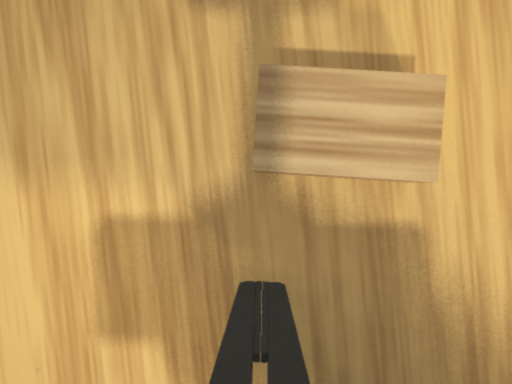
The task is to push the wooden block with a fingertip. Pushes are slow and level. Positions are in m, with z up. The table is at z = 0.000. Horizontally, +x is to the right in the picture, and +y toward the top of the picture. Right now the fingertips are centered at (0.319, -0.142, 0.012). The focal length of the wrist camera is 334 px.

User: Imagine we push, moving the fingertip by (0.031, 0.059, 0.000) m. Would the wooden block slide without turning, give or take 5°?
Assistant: Yes
